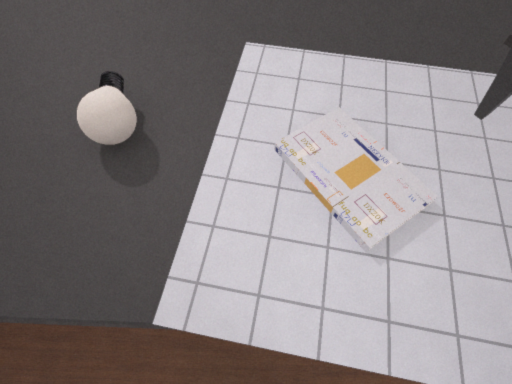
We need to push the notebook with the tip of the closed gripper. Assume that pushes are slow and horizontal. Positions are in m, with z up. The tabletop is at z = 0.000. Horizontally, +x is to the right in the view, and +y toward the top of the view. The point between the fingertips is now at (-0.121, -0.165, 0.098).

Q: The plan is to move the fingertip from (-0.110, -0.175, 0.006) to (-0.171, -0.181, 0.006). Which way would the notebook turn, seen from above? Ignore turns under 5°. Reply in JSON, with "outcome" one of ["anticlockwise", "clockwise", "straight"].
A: {"outcome": "clockwise"}
